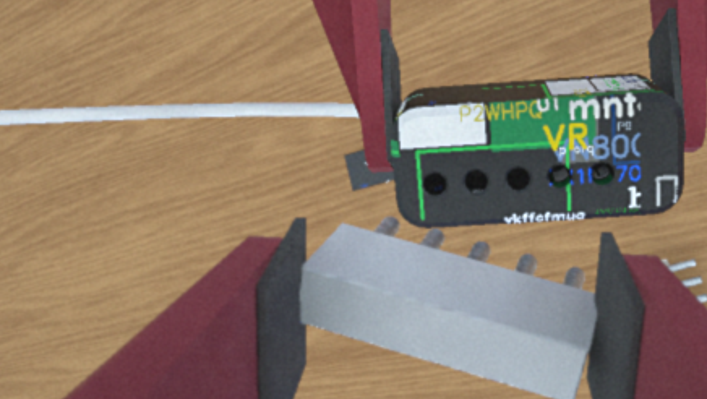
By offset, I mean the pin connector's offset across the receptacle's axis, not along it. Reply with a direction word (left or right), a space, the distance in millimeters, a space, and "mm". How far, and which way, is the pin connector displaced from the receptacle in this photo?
left 7.9 mm
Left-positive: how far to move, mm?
-7.9 mm
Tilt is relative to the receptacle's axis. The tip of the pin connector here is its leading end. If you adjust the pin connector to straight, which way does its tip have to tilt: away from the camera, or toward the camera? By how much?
Away from the camera, 3 degrees
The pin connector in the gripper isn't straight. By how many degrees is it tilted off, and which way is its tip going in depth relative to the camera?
3°, tip toward the camera
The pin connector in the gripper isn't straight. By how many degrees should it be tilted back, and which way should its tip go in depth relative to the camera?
3°, tip away from the camera
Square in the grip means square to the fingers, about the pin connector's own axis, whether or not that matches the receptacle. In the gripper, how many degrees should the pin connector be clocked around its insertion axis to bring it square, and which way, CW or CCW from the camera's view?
8° CCW
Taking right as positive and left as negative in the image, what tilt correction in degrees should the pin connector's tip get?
-13°
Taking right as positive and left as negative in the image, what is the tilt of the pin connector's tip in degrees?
13°
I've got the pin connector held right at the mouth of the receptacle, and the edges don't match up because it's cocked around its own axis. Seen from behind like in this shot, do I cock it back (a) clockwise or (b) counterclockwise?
b
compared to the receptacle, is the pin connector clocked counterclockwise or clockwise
clockwise
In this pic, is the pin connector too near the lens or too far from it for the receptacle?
Too far
